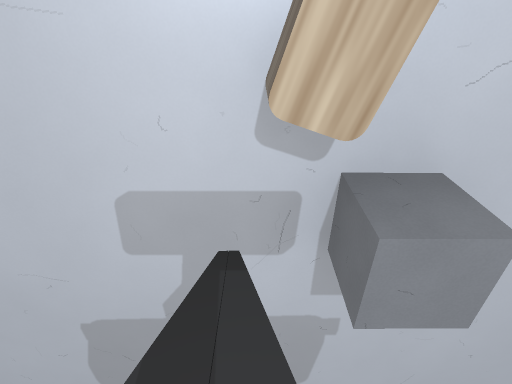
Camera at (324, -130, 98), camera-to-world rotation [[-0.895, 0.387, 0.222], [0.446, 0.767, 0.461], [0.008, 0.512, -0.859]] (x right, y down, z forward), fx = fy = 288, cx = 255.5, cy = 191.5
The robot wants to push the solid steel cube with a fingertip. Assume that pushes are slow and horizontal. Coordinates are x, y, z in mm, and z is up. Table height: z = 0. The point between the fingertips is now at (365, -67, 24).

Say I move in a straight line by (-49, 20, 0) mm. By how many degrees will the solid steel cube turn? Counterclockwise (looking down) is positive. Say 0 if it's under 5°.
0

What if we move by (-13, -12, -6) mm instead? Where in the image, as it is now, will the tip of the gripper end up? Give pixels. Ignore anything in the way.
(248, 217)
